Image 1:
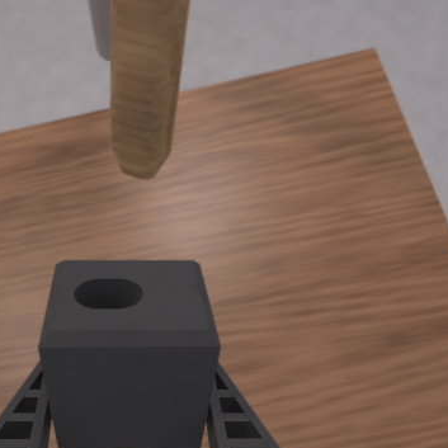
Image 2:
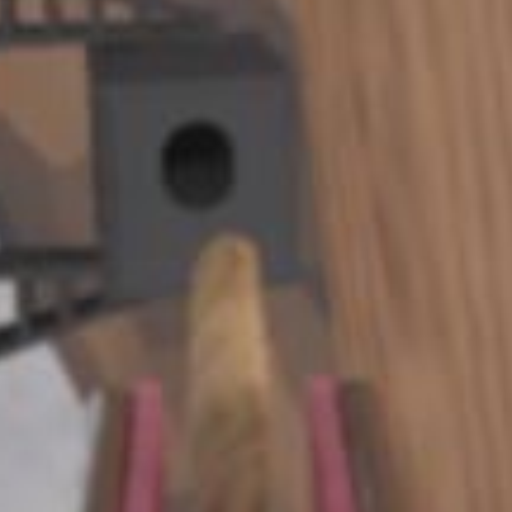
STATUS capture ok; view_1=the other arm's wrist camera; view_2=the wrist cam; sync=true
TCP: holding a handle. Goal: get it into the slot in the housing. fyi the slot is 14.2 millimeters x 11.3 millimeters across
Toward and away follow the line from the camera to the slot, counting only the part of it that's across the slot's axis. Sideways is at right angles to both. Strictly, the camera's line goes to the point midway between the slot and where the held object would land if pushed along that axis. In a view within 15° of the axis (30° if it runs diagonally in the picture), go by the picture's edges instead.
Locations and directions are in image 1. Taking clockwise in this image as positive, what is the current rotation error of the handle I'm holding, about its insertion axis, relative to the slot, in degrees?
+28°

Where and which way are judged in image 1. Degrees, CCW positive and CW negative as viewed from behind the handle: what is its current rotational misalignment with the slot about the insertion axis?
-28°

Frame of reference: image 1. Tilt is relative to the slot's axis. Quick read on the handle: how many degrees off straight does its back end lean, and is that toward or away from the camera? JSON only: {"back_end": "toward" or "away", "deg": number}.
{"back_end": "toward", "deg": 8}

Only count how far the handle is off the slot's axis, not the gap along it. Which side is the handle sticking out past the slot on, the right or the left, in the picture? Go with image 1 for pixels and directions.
right

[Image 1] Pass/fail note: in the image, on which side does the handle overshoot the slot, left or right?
Right

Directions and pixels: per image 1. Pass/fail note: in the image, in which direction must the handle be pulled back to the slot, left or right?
Left

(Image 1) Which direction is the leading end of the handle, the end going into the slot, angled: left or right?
left

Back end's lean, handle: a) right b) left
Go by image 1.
a
